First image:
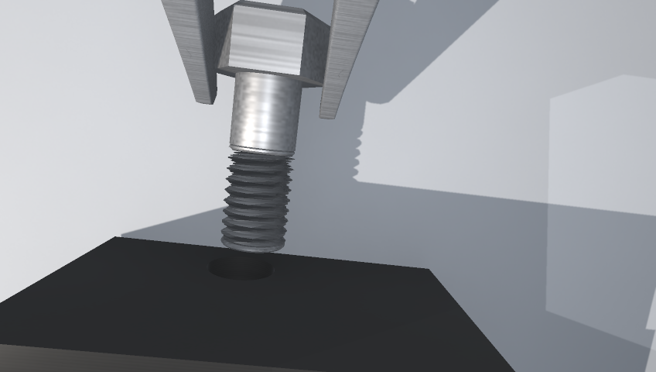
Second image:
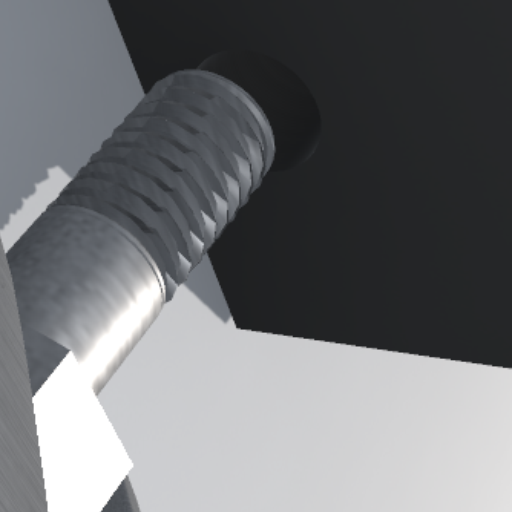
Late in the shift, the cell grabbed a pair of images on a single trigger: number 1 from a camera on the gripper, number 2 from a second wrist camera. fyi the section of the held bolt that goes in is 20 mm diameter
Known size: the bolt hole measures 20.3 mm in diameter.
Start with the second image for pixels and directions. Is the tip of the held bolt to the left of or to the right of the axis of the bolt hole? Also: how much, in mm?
left, 3.1 mm
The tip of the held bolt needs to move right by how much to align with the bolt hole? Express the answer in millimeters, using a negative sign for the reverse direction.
3.1
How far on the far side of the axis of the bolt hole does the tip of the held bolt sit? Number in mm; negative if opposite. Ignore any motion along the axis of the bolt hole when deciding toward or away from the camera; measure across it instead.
-0.5
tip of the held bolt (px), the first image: x=253, y=243
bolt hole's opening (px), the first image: x=241, y=267
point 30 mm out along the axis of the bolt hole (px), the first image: x=250, y=169
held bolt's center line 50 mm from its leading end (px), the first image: x=269, y=77
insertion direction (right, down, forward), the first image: [-0.12, 0.98, 0.14]
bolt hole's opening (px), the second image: x=253, y=113
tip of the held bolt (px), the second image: x=212, y=128
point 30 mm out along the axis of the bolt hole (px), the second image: x=144, y=251
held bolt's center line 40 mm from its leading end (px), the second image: x=48, y=327
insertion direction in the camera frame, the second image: [0.56, -0.70, 0.43]
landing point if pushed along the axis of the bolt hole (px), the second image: x=237, y=97
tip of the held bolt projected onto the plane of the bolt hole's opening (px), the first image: x=250, y=266
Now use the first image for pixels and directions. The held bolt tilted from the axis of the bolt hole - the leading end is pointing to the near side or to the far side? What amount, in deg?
near side, 1.0 degrees
